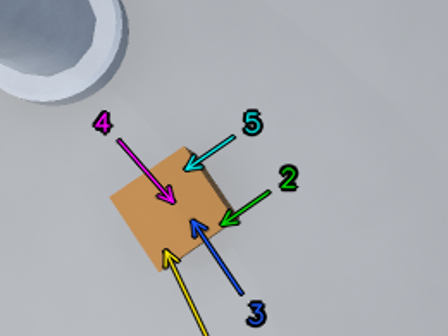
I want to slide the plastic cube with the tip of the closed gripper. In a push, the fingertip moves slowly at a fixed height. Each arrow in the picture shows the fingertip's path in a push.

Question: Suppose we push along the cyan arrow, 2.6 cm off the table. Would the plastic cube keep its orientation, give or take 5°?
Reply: No.

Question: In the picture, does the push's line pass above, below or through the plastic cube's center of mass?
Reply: Above it

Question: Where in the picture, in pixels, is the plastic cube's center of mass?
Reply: (178, 208)

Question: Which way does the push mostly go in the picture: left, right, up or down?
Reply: left

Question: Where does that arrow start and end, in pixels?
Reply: From (233, 137) to (186, 169)
